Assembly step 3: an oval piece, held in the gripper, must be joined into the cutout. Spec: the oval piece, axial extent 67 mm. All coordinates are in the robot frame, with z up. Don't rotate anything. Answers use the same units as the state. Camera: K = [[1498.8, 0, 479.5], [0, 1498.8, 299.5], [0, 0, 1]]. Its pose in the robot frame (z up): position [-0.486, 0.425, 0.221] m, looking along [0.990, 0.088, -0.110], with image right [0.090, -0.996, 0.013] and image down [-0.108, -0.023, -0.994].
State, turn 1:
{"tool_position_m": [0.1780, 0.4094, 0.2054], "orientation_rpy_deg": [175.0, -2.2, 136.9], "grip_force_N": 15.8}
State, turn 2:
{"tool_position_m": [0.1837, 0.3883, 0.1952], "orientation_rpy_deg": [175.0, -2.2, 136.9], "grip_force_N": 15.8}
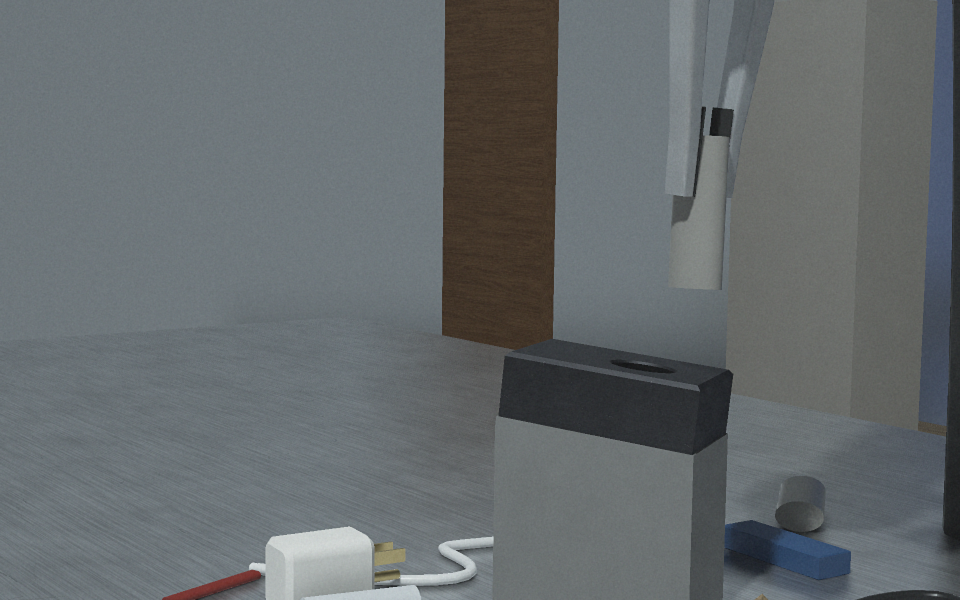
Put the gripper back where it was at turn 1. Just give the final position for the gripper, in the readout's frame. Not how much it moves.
[0.1780, 0.4094, 0.2054]
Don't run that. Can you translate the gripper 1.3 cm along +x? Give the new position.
[0.1967, 0.3883, 0.1952]
